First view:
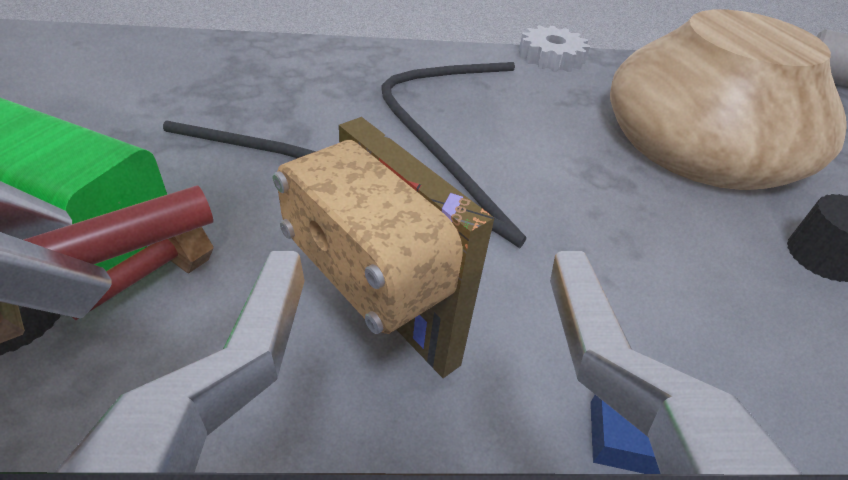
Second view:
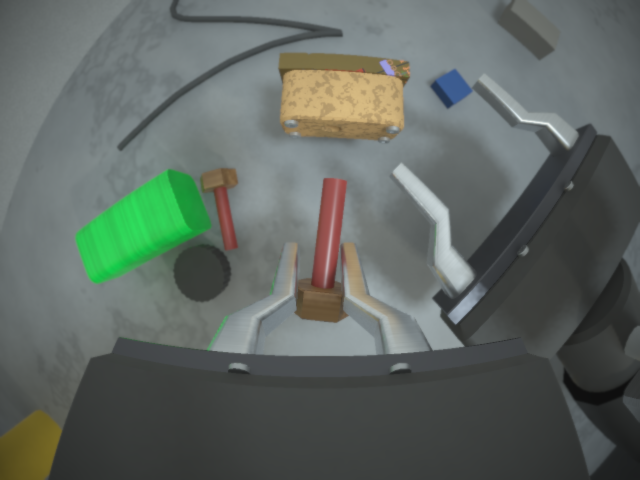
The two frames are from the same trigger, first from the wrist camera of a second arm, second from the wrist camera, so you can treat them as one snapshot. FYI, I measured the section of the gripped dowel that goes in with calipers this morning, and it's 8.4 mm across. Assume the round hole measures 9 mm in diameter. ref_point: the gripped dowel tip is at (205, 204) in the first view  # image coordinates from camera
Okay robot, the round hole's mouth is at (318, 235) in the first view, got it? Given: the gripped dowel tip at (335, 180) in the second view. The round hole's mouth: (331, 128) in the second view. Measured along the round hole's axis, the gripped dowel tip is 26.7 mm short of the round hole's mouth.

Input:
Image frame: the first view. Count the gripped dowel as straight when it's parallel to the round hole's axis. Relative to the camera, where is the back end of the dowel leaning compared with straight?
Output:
Away from the camera

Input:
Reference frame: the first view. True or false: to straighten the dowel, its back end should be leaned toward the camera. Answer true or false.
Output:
true

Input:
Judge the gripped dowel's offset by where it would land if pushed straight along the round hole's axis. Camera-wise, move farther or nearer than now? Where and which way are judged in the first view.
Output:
Farther

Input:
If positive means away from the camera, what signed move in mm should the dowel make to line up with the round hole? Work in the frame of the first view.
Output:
+18.5 mm
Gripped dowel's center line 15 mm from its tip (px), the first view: (128, 229)
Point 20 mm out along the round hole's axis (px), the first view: (250, 268)
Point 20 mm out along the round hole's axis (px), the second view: (329, 172)
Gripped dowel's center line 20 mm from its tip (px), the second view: (328, 236)
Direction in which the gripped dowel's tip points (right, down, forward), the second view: [0.12, -0.99, -0.06]
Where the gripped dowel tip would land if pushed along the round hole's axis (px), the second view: (337, 108)
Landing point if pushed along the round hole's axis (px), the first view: (315, 161)

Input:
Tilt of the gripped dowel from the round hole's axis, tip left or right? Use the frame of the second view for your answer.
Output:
Right

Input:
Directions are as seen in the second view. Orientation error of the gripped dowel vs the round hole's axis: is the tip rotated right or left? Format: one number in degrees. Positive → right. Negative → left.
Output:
4
